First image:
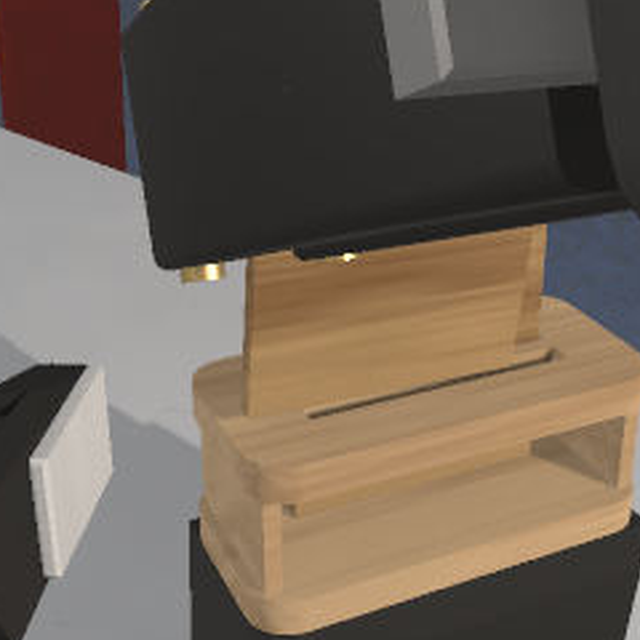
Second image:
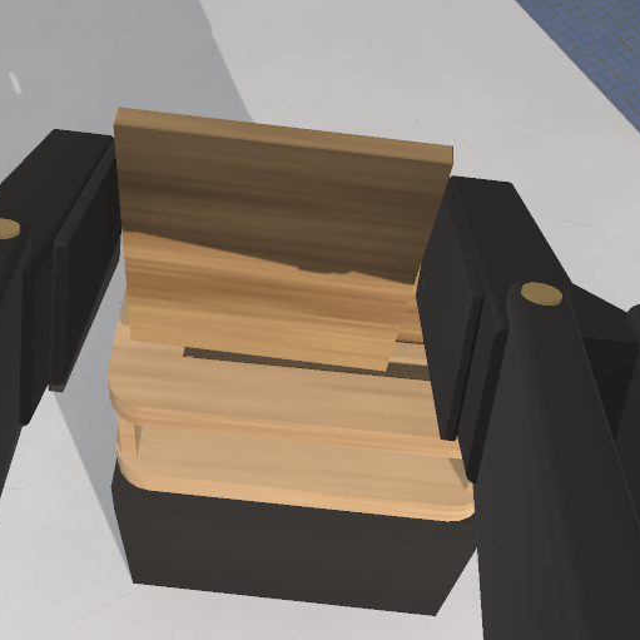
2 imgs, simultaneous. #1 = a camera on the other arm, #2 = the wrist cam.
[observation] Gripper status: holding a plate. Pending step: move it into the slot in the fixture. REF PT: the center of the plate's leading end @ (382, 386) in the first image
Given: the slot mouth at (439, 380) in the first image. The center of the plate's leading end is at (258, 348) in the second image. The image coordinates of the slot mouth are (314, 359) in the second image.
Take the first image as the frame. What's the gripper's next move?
Tilt the plate's back end 4 degrees left and 4 degrees away from the camera, pivoting on its leading end. Shift the plate 10 mm right and 5 mm away from the camera. Then guide it straight in.
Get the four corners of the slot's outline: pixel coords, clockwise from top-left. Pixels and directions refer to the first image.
(299, 406), (553, 346), (568, 357), (310, 419)
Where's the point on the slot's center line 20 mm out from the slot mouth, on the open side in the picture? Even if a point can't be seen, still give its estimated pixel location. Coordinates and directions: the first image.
(443, 273)
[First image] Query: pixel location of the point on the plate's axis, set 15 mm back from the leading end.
(390, 309)
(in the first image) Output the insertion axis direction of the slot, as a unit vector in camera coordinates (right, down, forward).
[-0.02, 0.91, 0.41]
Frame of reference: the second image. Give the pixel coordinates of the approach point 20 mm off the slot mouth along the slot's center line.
(322, 295)
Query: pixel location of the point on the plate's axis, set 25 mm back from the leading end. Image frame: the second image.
(267, 277)
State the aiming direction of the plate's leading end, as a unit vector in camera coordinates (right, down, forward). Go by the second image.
[-0.05, 0.63, 0.78]
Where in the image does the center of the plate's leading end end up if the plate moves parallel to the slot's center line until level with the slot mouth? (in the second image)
(258, 351)
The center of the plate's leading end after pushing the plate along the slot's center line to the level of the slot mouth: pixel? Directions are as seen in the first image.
(382, 392)
